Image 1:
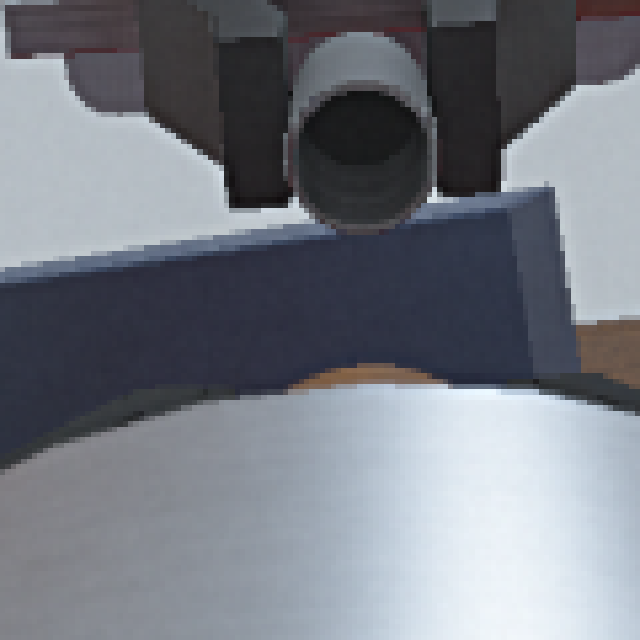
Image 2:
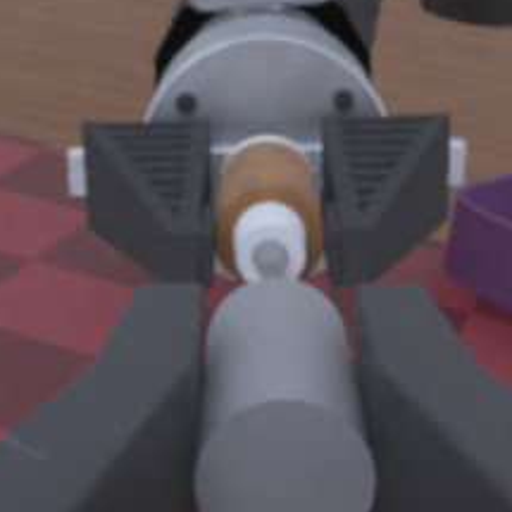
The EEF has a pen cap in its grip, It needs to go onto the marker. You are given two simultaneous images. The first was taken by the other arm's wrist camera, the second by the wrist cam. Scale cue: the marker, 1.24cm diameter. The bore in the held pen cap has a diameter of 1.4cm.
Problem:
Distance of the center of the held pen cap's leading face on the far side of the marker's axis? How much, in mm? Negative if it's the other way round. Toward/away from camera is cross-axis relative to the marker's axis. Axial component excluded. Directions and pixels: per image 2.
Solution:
-8.3
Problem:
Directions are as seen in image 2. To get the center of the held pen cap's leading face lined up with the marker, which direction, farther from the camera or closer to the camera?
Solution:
farther
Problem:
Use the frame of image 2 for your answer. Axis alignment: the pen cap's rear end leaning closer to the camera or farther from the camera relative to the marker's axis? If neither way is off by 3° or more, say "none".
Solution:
none
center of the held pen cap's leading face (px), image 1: (362, 158)
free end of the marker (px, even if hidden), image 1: (369, 406)
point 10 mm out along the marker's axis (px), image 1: (368, 366)
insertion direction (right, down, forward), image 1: [-0.04, 0.36, -0.93]
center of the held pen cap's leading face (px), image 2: (276, 342)
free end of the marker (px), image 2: (271, 271)
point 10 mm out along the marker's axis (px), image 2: (272, 291)
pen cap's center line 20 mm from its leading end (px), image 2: (280, 411)
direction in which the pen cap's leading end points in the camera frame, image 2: [0.00, -0.24, 0.97]
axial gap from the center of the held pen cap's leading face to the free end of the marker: 54.6 mm
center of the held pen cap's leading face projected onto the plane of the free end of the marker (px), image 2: (270, 221)
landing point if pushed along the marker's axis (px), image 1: (366, 300)
